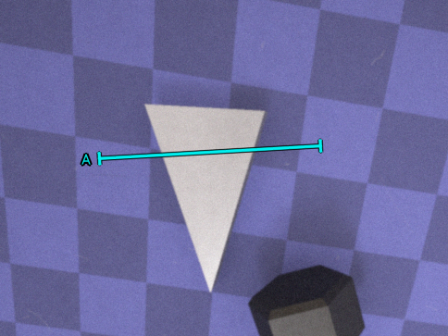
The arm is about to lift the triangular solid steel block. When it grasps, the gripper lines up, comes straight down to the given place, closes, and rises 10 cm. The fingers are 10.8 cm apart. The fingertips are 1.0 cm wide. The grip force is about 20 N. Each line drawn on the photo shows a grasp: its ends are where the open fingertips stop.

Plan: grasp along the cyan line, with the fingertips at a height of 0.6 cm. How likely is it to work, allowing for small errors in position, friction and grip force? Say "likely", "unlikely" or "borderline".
likely
